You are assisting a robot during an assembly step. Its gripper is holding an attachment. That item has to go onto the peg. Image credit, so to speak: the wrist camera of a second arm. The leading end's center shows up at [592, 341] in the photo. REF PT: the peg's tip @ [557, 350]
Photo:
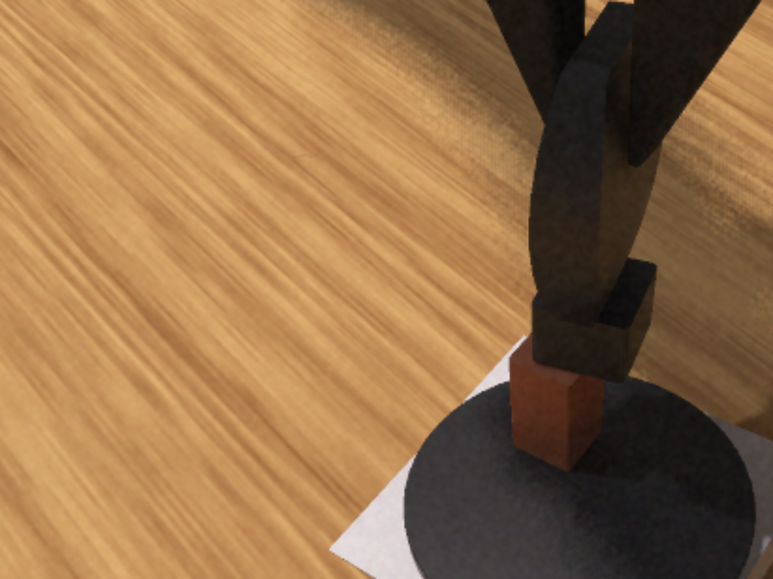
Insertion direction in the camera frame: [0.09, 0.63, 0.77]
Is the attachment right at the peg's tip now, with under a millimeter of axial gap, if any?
Yes
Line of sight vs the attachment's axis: 45.4°
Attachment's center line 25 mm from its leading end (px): [595, 273]
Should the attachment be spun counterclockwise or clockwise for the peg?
Clockwise
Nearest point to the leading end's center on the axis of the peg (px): [557, 349]
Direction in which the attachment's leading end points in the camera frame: [0.08, 0.63, 0.77]
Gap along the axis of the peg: 0.3 mm
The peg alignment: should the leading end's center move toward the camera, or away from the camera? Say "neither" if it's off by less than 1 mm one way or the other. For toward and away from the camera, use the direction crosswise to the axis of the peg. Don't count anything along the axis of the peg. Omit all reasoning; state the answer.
Toward
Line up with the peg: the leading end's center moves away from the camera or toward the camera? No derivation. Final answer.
Toward
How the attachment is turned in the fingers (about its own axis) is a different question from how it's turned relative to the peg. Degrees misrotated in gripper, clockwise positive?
-12.1°
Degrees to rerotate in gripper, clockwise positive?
+12.1°
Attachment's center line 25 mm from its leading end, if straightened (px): [594, 273]
